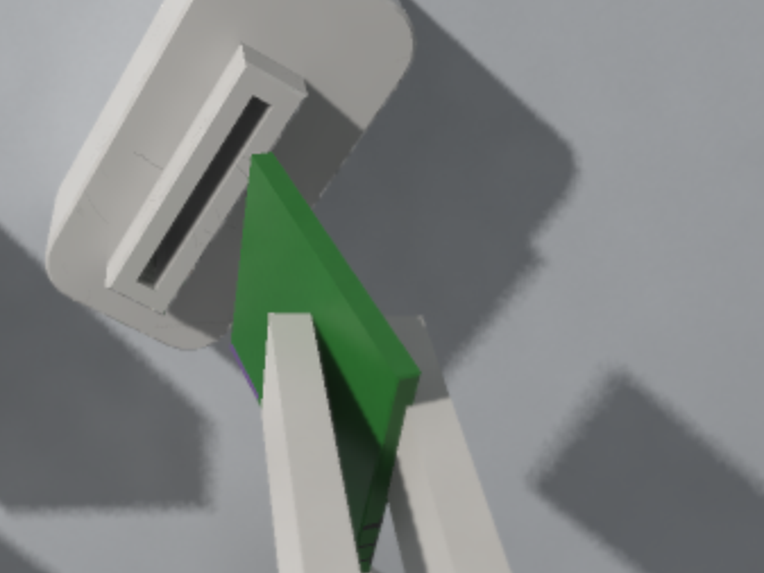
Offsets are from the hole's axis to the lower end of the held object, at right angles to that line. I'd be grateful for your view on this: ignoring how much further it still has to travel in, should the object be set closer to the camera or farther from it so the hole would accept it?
closer

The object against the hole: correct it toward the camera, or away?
toward the camera

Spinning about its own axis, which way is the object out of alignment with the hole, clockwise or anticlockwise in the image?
It's out anticlockwise.

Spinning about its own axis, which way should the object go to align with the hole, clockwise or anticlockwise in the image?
It should go clockwise.

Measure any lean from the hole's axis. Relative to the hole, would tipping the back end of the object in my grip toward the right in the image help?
No

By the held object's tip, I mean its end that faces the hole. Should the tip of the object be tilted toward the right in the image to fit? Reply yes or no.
yes

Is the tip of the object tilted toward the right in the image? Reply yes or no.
no

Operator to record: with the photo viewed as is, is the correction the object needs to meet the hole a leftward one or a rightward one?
Leftward

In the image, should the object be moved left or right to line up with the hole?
Left

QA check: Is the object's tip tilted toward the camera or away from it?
The tip is tilted 12° toward the camera.

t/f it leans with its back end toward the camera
false
